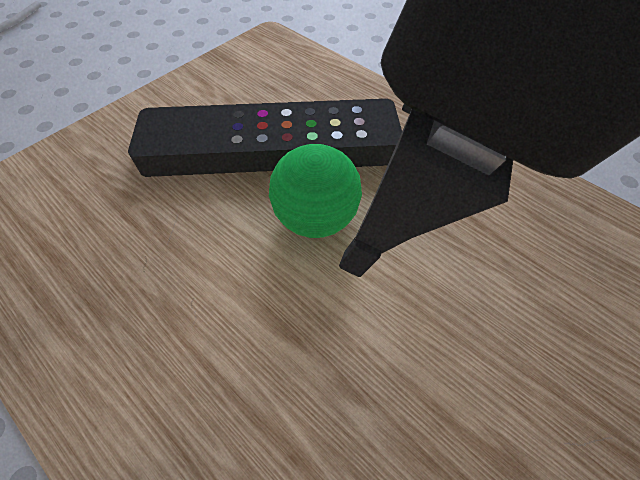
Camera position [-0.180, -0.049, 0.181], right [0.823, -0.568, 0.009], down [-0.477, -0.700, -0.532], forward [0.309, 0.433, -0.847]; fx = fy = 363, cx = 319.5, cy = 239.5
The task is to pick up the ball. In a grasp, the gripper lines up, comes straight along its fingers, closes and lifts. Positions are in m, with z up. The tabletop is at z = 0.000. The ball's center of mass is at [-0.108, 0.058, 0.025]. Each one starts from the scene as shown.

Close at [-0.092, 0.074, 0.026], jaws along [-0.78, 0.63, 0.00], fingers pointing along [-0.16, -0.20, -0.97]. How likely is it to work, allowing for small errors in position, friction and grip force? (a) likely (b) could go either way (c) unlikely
c

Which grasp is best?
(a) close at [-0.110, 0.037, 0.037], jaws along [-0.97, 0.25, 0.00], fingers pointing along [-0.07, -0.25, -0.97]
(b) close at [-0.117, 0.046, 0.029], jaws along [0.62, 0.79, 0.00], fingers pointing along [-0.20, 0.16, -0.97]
(b)

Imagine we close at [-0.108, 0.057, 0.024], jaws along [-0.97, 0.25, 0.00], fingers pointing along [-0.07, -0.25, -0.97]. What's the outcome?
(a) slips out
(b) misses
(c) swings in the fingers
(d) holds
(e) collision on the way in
d

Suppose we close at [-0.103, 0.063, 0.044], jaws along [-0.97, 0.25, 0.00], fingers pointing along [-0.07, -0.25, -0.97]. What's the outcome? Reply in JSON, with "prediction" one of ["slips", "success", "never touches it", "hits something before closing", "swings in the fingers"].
{"prediction": "slips"}

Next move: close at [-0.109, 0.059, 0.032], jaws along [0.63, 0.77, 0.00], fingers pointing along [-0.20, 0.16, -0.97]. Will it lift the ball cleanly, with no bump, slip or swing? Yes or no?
Yes
